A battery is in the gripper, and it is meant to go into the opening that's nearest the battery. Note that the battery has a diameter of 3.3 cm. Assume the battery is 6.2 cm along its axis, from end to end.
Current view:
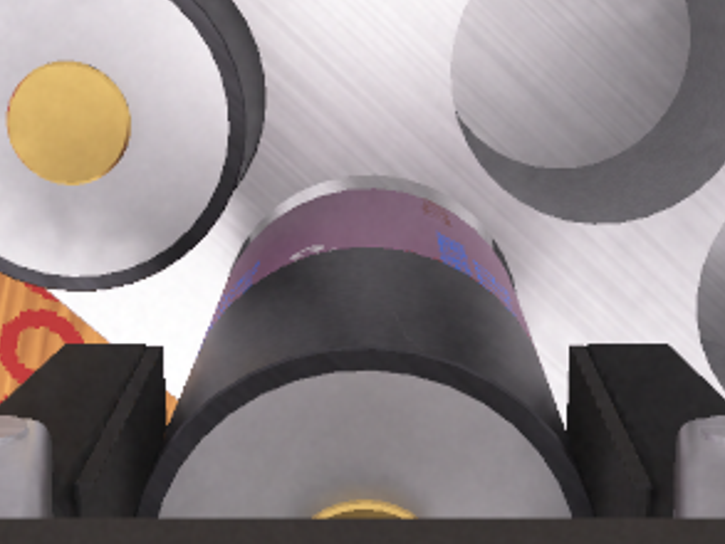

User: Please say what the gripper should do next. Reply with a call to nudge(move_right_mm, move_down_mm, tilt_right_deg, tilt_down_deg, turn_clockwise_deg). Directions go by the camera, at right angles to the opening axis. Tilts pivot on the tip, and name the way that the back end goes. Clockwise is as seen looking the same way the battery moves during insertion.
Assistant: nudge(0.1, 0.1, 0, 0, 0)
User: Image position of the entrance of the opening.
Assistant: [370, 322]
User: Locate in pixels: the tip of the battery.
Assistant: [369, 338]
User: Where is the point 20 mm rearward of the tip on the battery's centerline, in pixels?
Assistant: [368, 394]
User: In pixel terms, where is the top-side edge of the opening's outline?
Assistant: [369, 175]
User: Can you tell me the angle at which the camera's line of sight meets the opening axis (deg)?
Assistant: 15
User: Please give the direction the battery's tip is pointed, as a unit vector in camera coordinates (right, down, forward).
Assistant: [0.00, -0.27, 0.96]
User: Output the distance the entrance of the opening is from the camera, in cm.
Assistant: 17.0 cm
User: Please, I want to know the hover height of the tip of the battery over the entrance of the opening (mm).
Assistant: 7.1
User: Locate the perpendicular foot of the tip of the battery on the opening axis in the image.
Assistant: [369, 339]
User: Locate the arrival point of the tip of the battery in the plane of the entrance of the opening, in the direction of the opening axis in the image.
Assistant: [369, 321]
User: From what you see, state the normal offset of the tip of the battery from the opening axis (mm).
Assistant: 0.1
